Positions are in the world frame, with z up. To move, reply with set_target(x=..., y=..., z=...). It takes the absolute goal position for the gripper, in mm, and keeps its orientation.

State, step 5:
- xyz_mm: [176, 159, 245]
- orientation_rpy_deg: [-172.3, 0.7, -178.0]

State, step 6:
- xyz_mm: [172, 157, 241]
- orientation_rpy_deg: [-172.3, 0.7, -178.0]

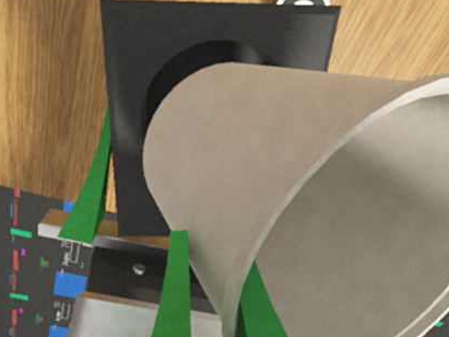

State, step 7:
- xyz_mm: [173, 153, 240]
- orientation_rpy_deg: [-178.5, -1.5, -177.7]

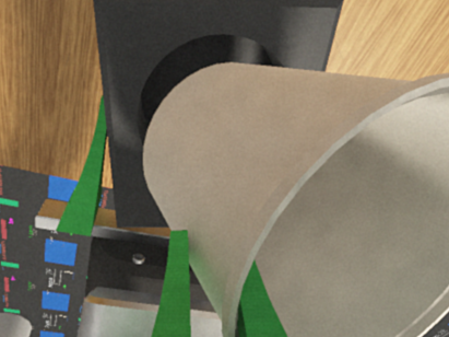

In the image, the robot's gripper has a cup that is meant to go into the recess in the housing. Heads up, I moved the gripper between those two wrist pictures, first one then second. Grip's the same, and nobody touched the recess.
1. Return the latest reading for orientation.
[-178.5, -1.5, -177.7]
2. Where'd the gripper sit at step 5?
[176, 159, 245]
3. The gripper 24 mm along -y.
set_target(x=173, y=129, z=240)
